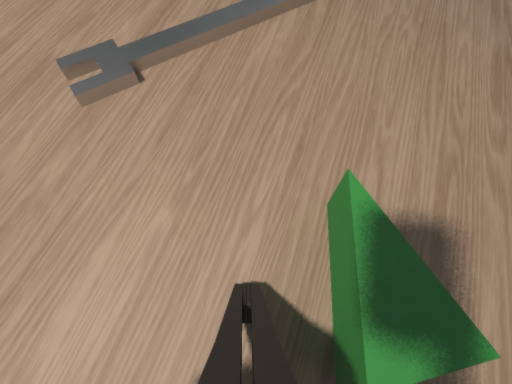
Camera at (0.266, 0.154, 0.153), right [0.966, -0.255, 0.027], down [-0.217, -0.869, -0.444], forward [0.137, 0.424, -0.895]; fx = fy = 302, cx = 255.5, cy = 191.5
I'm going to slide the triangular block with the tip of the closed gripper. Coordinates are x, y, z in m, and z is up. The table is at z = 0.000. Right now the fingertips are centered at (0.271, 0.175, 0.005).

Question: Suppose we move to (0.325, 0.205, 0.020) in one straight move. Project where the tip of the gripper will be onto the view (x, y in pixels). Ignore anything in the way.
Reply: (338, 196)

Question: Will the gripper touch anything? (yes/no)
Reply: yes

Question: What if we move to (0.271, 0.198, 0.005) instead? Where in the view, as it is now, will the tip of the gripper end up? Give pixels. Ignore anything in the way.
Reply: (235, 244)

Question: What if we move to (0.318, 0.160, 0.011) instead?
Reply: (355, 294)

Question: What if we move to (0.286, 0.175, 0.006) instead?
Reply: (277, 282)

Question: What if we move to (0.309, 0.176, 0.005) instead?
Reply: (322, 268)
